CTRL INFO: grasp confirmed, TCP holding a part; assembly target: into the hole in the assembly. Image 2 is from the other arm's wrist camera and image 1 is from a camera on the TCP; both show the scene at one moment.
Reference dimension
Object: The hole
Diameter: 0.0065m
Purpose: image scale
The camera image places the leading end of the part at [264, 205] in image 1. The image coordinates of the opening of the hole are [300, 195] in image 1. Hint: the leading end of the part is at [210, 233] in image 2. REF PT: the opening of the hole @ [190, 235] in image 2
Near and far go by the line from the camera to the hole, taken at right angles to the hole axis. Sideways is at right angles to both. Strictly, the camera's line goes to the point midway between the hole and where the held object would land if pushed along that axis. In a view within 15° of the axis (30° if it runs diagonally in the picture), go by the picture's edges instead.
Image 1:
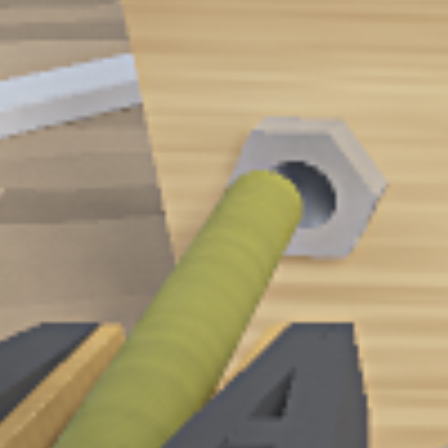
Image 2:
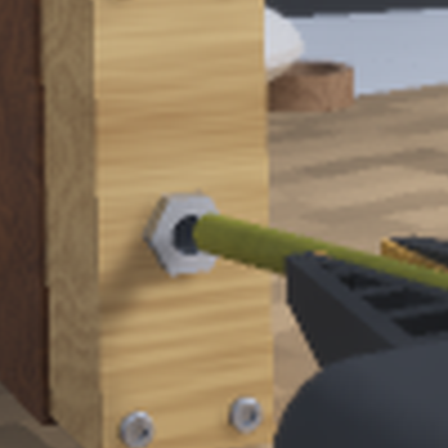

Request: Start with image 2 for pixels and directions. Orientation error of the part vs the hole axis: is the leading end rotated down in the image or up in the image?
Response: Down
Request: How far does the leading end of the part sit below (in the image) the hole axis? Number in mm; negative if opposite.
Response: -1.8
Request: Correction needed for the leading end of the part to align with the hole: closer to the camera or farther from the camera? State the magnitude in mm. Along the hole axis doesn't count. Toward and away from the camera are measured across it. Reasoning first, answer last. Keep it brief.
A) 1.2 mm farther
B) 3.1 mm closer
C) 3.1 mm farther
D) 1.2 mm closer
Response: Image 2: leading end at [210, 233], hole at [190, 235]
Image 1: leading end at [264, 205], hole at [300, 195]
Let g be the gap along the axis, d the offset away from image 2's camera, and s the offset downward in image 2
s ≈ -1.8 mm
In image 2 it looks 2.5 mm out along the axis: 0.44 g + 0.9 d + 0.01 s = 2.5
In image 1 it looks 2.6 mm out along the axis: 0.48 g - 0.18 d + 0.86 s = 2.6
Solving: g = 8.2 mm, d = -1.2 mm
Answer: A
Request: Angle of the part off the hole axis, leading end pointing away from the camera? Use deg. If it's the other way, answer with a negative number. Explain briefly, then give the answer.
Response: Leading end at [210, 233]
20 mm back along its center line: [283, 253]
If it were straight, that would be at [263, 263]
The difference has a component of 13.5 px farther from the camera
At about 6.12 px/mm, that's 13.5 / 6.12 = 2.2 mm
Its tail end leans asin(2.2 / 20) = 6° that way, so its leading end points closer to the camera
Answer: -6
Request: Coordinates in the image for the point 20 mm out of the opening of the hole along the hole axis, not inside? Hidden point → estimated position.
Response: [241, 265]
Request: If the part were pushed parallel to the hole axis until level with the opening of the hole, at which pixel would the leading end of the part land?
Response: [190, 221]
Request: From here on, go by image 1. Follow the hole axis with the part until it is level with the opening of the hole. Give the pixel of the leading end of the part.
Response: [296, 172]
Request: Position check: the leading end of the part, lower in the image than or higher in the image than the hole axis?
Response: Higher
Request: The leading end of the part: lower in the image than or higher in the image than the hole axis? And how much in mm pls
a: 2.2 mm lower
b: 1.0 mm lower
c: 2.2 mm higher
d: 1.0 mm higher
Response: c
